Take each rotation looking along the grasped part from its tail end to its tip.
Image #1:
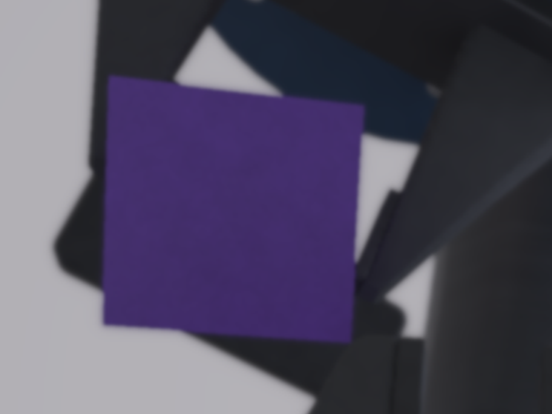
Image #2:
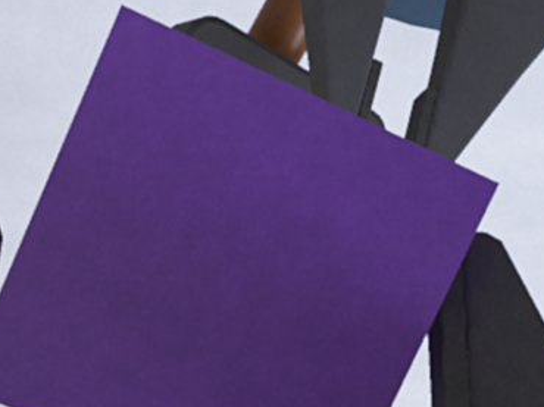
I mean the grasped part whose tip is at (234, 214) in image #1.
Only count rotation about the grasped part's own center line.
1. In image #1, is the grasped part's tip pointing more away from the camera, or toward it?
Toward
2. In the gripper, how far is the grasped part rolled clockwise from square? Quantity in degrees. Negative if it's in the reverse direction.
21.0
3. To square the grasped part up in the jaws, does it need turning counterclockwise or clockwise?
Counterclockwise
